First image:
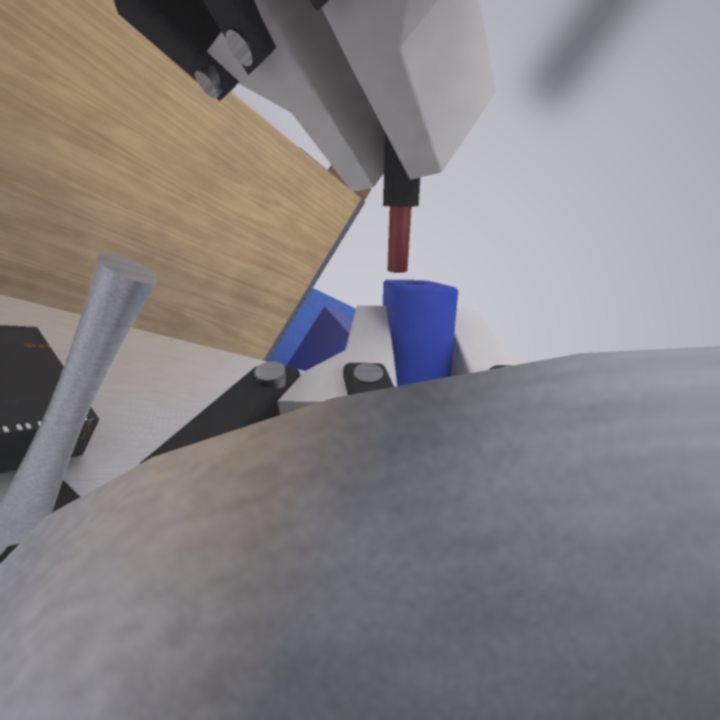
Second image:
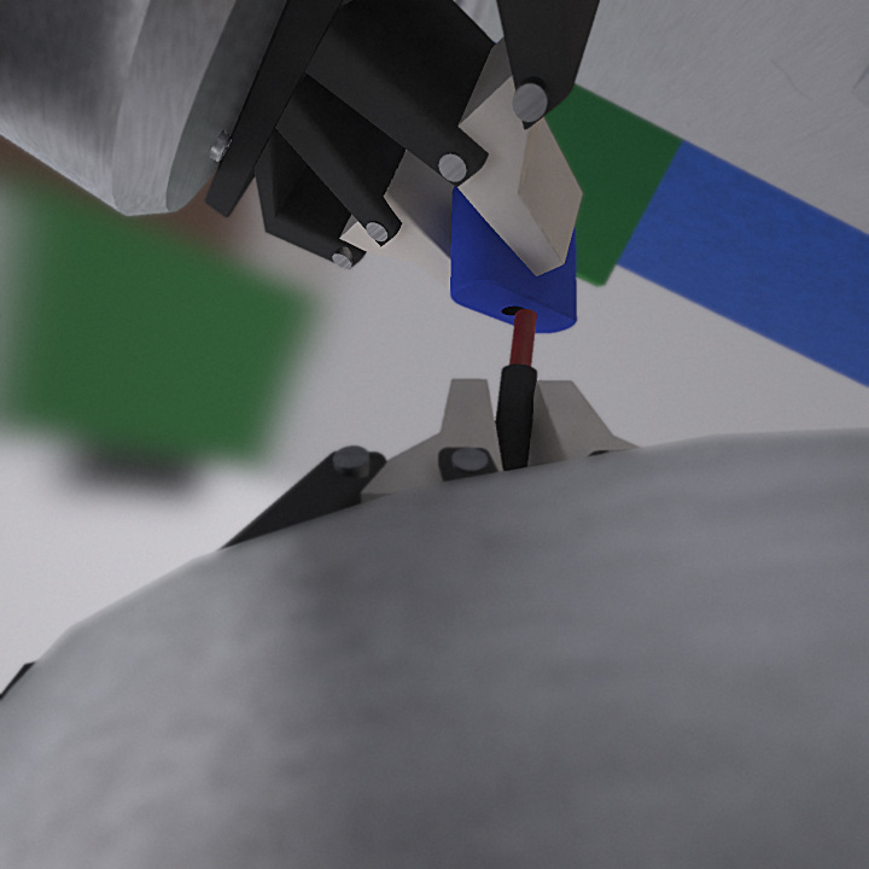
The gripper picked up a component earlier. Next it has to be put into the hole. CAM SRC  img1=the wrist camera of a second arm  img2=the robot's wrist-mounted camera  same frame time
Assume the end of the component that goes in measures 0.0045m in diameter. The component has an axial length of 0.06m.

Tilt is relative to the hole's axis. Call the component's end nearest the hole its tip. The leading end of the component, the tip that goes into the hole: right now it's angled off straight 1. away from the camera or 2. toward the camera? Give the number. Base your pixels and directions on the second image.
1

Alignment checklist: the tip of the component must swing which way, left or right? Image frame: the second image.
left

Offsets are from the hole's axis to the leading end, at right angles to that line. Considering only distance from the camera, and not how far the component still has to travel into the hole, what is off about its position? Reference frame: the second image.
It is too close to the camera

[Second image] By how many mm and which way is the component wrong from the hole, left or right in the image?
2.7 mm right

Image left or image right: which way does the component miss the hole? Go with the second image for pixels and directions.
Image right
